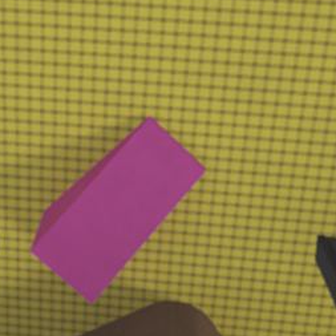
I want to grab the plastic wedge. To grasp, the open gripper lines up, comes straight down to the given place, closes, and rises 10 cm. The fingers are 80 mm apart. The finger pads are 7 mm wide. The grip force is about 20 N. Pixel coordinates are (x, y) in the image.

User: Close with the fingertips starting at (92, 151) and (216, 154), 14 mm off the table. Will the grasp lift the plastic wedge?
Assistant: No
